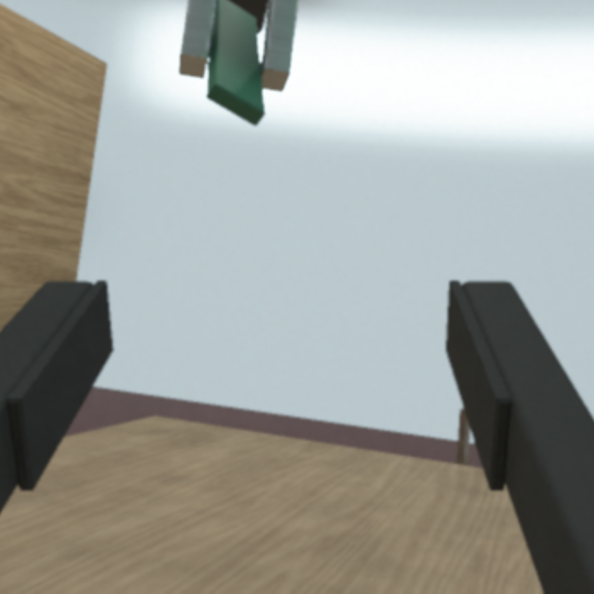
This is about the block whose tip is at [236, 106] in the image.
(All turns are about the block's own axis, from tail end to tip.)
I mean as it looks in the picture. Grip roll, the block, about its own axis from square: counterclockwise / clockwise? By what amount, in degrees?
24° clockwise
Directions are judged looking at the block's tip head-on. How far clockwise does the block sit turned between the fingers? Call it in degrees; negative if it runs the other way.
24
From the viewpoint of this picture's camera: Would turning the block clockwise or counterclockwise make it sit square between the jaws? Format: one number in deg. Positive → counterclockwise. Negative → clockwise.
24
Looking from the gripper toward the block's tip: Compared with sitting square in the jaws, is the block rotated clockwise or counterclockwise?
Counterclockwise
